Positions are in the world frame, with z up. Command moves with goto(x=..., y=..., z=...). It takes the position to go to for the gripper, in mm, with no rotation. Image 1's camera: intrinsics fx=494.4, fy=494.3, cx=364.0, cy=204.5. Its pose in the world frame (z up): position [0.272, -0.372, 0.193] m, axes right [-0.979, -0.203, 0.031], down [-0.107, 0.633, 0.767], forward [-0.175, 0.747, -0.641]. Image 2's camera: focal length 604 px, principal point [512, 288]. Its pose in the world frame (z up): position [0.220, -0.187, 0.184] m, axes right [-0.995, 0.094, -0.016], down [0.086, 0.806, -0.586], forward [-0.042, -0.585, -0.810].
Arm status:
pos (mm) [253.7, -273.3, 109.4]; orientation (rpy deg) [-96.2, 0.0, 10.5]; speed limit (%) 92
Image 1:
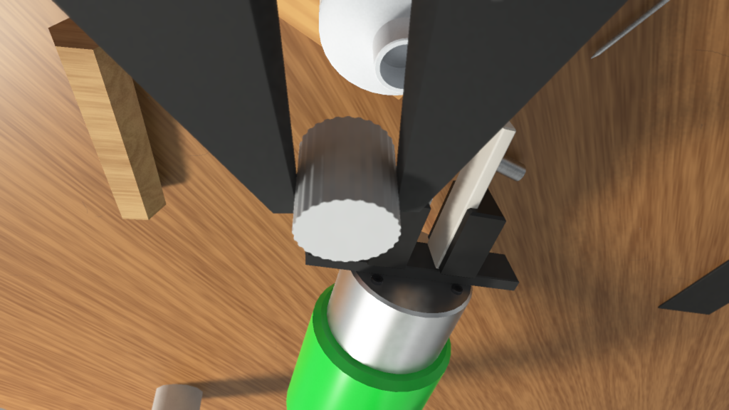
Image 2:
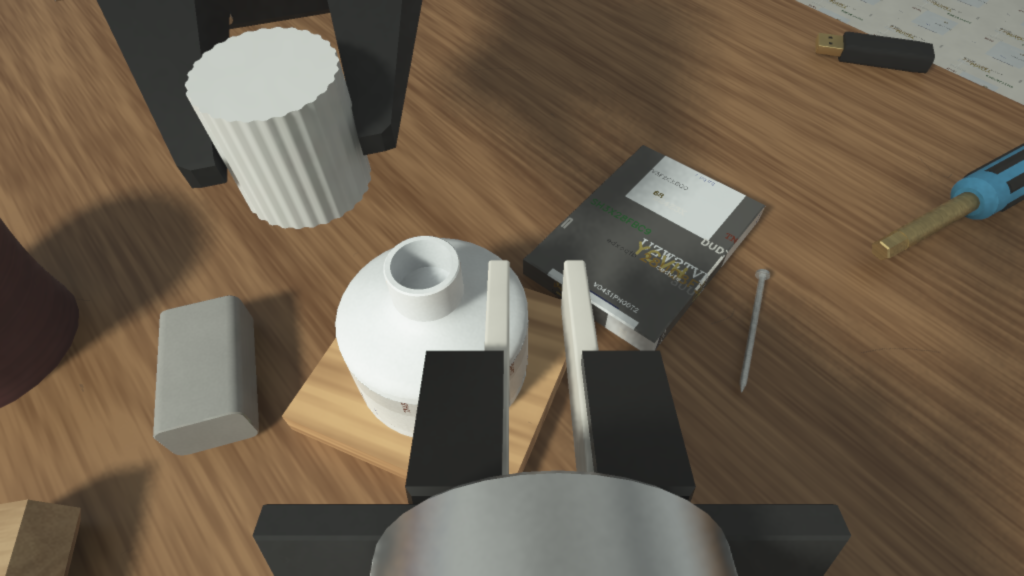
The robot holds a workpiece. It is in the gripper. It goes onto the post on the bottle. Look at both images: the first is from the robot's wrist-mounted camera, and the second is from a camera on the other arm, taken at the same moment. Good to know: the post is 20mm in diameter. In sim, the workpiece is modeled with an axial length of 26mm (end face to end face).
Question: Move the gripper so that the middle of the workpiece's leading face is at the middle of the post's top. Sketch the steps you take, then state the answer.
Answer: Now at [253.7, -273.3, 109.4]
Move by [-18.2, -4.9, -36.3]
x: 253.7 - 18.2 = 235.5
y: -273.3 - 4.9 = -278.2
z: 109.4 - 36.3 = 73.1
So: goto(x=235.5, y=-278.2, z=73.1)
